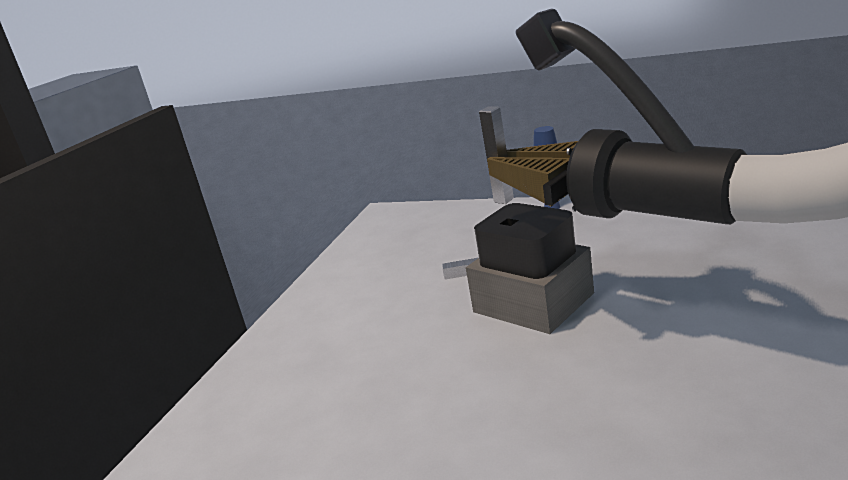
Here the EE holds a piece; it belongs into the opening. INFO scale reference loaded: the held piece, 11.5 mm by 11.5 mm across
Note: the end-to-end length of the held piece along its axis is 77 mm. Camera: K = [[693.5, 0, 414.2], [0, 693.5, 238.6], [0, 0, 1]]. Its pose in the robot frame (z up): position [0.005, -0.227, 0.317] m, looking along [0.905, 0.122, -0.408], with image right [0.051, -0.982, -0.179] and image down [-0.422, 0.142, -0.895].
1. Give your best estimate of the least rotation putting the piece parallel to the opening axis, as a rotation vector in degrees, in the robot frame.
[1, 1, 0]
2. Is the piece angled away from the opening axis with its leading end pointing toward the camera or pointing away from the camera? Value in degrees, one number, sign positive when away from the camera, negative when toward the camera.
1
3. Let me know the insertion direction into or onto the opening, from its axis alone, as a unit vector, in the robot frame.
[0.00, 0.00, -1.00]
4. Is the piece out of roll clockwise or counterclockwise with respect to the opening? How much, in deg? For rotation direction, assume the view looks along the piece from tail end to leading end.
Can't tell exactly from this view: probably between 24° clockwise and 8° counterclockwise. A closer look or another angle would help.
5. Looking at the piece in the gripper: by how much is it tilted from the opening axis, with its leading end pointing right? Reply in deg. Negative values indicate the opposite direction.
1
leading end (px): (504, 201)
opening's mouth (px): (509, 222)
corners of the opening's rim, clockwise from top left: (498, 224), (507, 218), (519, 220), (510, 226)
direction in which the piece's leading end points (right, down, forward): [0.20, 0.88, 0.42]
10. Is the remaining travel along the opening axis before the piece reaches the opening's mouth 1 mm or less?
no
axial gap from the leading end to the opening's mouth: 18.5 mm
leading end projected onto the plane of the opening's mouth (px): (506, 221)
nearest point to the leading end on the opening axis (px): (506, 201)
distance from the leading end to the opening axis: 1.9 mm
